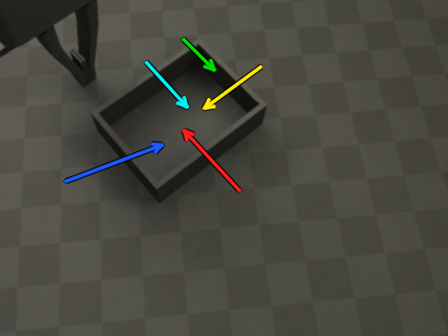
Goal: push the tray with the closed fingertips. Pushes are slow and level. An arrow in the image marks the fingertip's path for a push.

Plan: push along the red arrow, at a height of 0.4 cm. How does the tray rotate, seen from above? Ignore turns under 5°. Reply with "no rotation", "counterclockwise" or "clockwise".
no rotation
